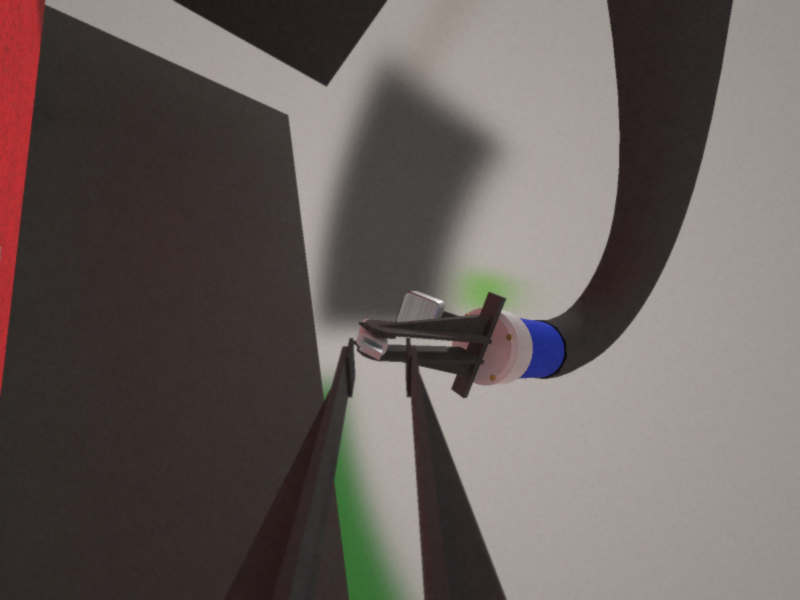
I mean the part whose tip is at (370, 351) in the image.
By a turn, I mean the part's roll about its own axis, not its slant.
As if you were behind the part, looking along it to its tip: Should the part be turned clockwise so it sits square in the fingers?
yes
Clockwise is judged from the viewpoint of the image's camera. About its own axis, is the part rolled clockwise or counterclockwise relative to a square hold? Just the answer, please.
clockwise
